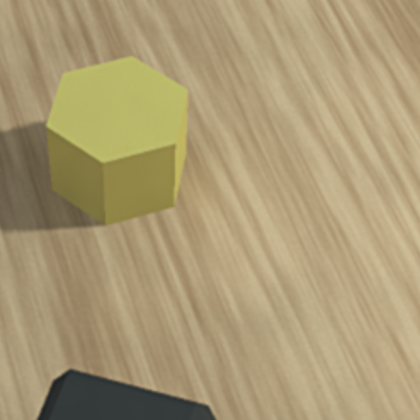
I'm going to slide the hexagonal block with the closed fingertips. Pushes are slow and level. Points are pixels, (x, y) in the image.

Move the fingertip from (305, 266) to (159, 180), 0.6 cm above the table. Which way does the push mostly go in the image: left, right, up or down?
left

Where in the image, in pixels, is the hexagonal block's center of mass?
(118, 140)

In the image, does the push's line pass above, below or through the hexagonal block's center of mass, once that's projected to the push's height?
Through it

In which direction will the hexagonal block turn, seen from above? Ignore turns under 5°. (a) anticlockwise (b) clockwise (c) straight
c
